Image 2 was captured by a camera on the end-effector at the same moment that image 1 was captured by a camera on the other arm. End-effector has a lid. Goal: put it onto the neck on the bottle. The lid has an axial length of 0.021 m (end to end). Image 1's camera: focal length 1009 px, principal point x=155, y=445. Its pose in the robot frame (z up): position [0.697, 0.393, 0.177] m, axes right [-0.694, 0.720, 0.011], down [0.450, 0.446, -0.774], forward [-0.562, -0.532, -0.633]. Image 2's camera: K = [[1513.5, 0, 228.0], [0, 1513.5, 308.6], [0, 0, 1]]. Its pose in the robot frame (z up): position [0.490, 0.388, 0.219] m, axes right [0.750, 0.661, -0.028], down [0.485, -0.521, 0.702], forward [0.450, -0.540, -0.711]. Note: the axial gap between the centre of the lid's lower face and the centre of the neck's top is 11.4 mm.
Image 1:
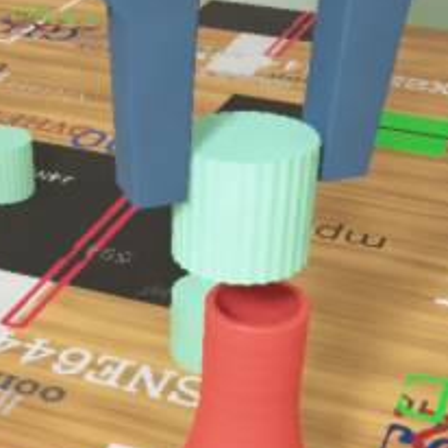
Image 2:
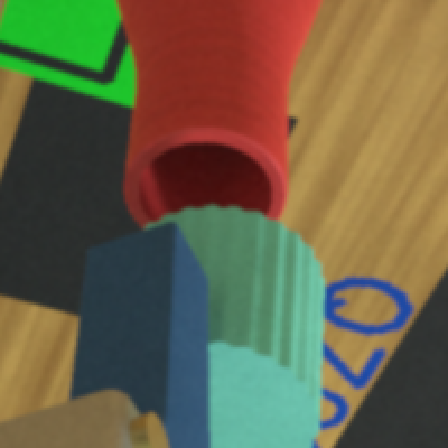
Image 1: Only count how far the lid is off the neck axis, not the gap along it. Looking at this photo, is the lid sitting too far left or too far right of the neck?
It's sitting too far left.
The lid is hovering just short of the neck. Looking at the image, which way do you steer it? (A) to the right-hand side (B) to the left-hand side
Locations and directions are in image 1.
A
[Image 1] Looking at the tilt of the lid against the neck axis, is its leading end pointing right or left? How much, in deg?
1° right
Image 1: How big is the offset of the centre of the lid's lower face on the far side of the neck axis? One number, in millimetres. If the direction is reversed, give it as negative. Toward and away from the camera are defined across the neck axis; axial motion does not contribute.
-3
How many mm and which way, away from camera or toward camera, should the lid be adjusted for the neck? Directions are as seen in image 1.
3 mm away from the camera.
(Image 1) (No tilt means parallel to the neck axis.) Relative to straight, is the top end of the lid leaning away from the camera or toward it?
It leans 2 degrees away from the camera.
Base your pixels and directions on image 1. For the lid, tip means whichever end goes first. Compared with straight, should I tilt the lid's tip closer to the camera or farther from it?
Farther from the camera.
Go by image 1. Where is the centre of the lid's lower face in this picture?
x=240, y=252
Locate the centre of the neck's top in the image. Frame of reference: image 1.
x=257, y=301
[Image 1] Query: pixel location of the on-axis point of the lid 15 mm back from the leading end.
x=244, y=172
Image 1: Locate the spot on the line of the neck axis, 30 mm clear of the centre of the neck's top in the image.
x=270, y=148
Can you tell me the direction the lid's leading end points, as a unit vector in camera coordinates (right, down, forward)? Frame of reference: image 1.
[0.00, 0.80, 0.60]
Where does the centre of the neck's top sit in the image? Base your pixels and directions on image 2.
x=205, y=194
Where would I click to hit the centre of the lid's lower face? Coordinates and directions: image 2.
x=221, y=283
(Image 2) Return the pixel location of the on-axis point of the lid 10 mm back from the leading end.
x=215, y=343
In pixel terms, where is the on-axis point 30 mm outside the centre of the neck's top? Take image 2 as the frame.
x=194, y=373
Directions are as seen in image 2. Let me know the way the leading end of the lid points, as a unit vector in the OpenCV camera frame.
[0.07, -0.71, 0.70]
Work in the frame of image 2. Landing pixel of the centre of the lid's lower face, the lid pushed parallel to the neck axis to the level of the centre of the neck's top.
x=224, y=219
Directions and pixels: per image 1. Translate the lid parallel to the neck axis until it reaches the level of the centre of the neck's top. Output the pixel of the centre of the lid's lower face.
x=236, y=306
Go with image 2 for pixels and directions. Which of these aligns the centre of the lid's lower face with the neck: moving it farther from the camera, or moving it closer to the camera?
closer
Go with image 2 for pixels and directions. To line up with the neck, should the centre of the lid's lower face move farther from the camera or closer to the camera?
closer
